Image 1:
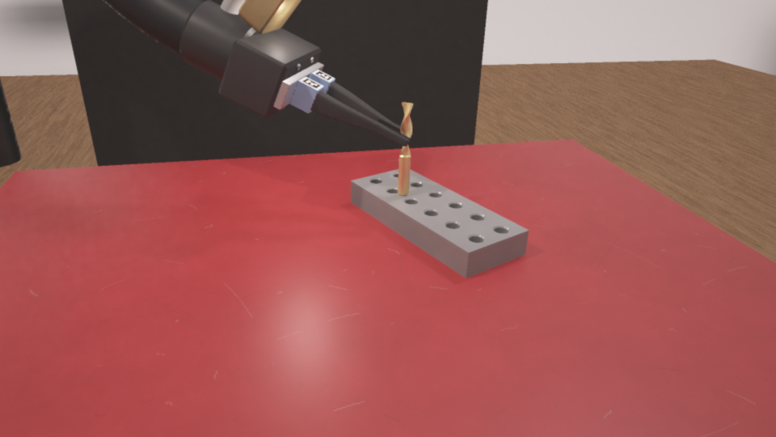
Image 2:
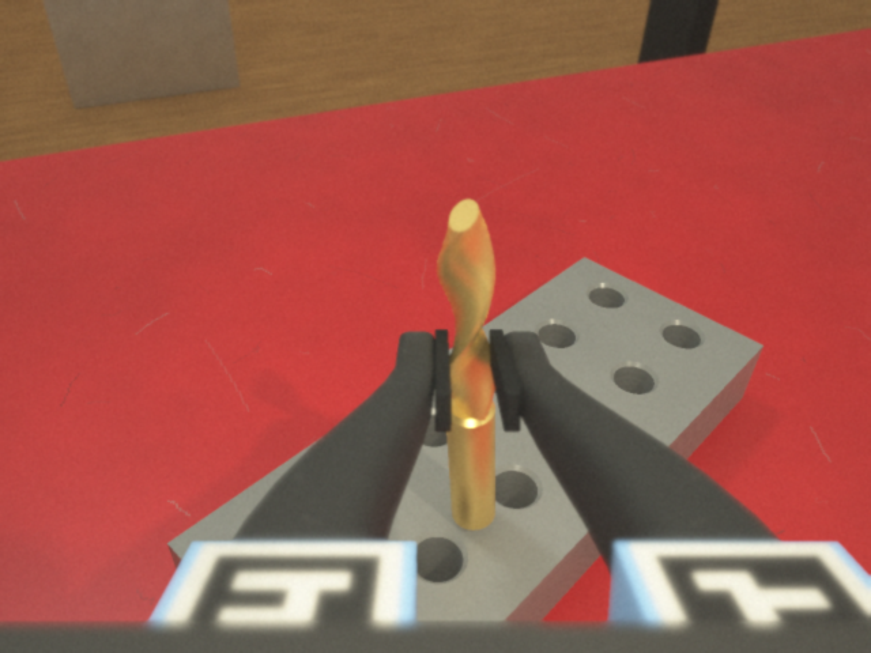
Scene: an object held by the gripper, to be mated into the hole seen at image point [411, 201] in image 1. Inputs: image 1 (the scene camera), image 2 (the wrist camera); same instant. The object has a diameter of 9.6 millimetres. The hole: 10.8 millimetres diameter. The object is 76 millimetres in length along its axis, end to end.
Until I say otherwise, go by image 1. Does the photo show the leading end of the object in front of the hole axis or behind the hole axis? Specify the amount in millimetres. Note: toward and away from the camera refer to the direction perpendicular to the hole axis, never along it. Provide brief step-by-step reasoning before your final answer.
Image 1: leading end at [403, 194], hole at [411, 201]
Image 2: leading end at [473, 514], hole at [514, 486]
Let g be the gap along the axis, d the offset away from image 1's camera, and s the offset to the right in image 1
s ≈ -7.1 mm
In image 1 it looks 5.4 mm out along the axis: 0.91 g + 0.41 d = 5.4
In image 2 it looks -7.9 mm across the axis (right is positive): -0.94 d - 0.33 s = -7.9
Solving: g = 1.0 mm, d = 10.9 mm
So: 10.9 mm behind

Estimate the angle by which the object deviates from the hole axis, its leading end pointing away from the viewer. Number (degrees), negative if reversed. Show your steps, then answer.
If it were straight, the object would be seen about 66° from end-on
It's seen about 71° from end-on
Its tail end leans 71 - 66 = 5° away from the viewer, so its leading end points toward the viewer
So: -5

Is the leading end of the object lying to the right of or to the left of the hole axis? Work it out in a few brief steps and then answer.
Leading end at [403, 194], hole at [411, 201]
Gap along the axis ≈ 1.0 mm
Pushed straight in, it lands at [403, 195]
Its miss has a component of 8.6 px to the left
Scale that way ≈ 1.21 px/mm
Offset = 8.6 / 1.21 = 7.1 mm
So: left

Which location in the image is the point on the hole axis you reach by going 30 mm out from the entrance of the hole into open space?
[413, 166]

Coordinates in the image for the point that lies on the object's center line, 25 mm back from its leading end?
[404, 165]

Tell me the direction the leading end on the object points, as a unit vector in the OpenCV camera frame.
[-0.04, 0.93, 0.37]

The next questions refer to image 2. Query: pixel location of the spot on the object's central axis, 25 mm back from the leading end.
[471, 437]

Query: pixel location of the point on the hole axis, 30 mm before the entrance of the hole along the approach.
[528, 392]

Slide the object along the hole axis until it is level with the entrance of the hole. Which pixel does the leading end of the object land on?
[473, 517]

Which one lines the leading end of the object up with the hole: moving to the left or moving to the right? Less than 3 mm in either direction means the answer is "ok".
right

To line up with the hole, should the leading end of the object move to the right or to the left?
right
